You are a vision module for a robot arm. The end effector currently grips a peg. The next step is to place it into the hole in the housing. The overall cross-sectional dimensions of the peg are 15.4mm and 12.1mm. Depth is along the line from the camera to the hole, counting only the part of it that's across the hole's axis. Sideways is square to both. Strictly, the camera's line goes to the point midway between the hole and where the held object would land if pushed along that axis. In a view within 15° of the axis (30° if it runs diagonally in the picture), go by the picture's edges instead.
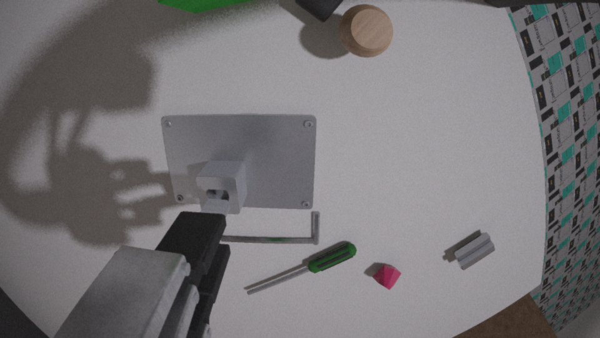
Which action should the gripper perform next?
Tilt the peg's rear end 3° closer to the camera, pivoting on its tip. Shift the peg 3.3 mm left and 4.3 mm farther from the camera. Then push it straight in.
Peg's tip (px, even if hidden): (218, 204)
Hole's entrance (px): (217, 195)
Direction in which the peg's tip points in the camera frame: [0.05, -0.44, 0.89]
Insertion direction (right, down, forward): [0.02, -0.40, 0.92]
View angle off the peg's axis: 40°
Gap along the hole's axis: 13.8 mm
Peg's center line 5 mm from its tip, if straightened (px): (216, 208)
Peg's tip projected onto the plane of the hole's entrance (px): (224, 193)
